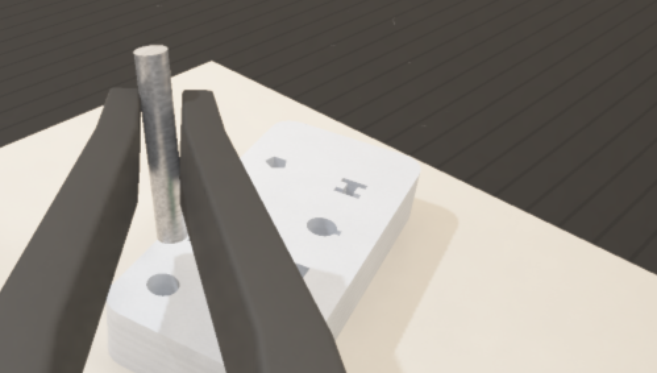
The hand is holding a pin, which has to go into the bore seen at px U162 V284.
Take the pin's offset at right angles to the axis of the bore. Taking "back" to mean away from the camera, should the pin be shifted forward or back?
forward
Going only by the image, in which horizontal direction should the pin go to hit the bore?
Leftward
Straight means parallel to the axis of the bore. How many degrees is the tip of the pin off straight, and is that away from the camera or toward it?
9°, toward the camera
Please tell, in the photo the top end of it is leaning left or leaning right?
left
